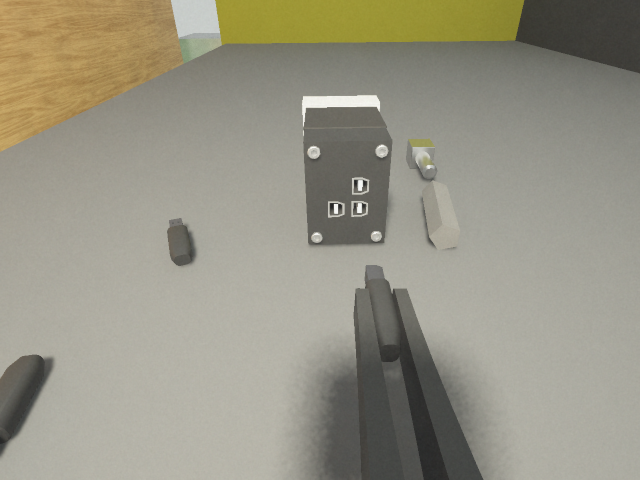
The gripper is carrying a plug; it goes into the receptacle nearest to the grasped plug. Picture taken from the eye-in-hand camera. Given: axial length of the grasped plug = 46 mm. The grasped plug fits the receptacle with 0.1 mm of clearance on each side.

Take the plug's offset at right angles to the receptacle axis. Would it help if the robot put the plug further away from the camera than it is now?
Yes
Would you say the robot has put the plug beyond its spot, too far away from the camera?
No
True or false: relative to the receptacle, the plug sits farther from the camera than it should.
False
